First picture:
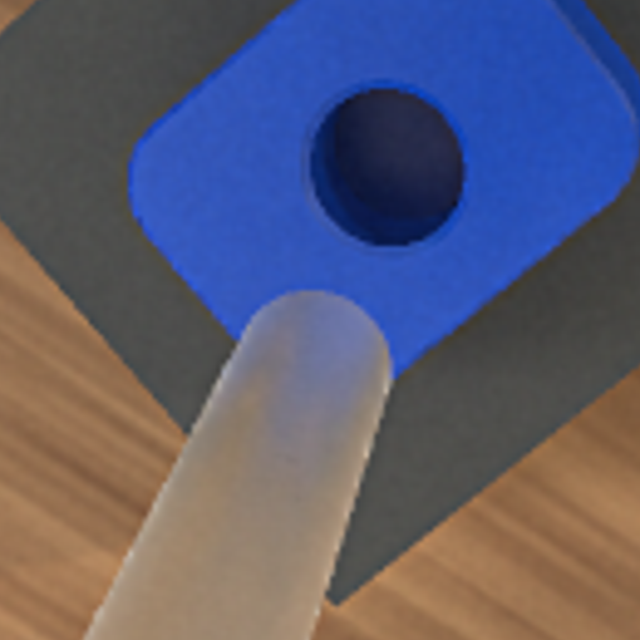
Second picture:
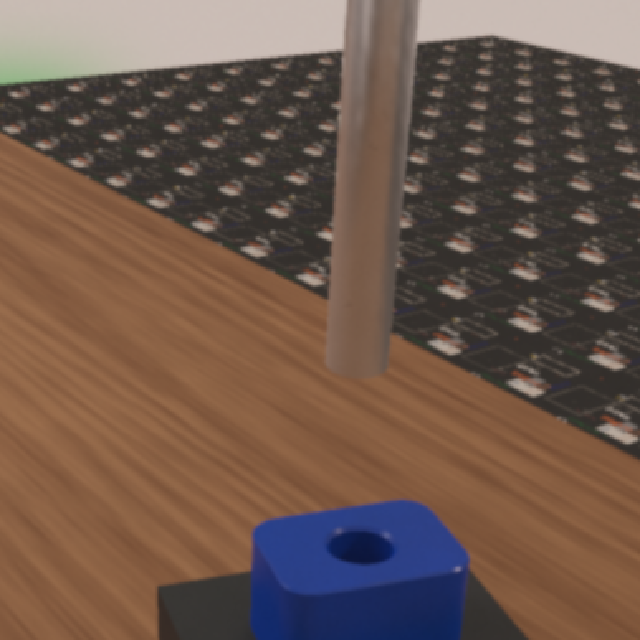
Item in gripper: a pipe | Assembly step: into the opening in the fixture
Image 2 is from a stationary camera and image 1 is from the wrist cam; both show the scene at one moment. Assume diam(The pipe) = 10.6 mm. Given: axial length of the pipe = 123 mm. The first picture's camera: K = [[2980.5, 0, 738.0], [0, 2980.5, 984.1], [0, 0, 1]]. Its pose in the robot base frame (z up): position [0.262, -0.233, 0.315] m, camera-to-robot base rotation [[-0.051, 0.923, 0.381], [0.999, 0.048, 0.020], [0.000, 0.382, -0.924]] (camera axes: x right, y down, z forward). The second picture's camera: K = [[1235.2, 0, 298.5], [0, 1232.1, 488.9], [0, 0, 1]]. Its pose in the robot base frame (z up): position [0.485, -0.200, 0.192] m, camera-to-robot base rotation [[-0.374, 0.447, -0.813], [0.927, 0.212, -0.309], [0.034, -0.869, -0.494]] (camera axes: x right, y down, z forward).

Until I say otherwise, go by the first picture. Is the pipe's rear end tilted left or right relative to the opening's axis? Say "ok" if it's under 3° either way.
ok
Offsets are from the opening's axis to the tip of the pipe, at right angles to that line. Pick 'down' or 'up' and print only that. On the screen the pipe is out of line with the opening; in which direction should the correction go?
up
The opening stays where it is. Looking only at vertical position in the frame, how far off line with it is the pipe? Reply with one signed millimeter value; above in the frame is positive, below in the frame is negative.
-8.1 mm
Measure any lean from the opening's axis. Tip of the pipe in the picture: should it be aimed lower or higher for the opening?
lower
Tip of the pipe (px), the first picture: (314, 367)
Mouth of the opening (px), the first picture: (386, 169)
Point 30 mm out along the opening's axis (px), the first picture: (340, 224)
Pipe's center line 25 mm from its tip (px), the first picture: (272, 468)
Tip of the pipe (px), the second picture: (356, 363)
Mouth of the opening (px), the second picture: (361, 544)
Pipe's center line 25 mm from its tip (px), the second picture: (367, 222)
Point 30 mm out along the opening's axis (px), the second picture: (371, 402)
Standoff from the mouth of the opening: 40.6 mm
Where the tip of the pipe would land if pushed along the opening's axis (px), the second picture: (344, 565)
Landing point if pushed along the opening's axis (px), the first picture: (380, 272)
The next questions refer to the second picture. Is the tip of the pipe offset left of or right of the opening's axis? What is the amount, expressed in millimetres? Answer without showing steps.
2.9 mm left
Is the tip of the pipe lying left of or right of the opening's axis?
Left
